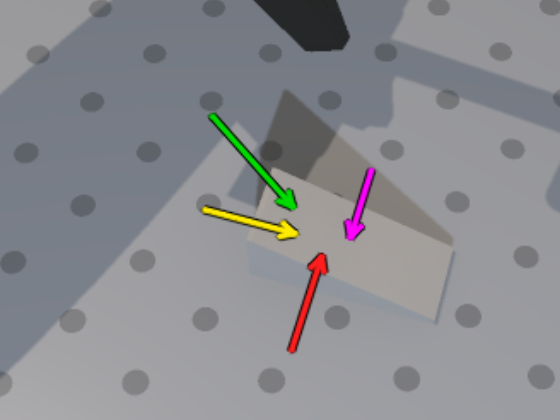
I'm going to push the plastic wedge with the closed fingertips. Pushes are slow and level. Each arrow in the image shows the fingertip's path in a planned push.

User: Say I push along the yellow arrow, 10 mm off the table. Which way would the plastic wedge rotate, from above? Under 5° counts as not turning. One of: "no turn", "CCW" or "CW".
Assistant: no turn

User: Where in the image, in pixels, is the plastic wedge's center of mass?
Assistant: (328, 244)

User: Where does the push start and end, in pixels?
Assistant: From (204, 209) to (294, 233)
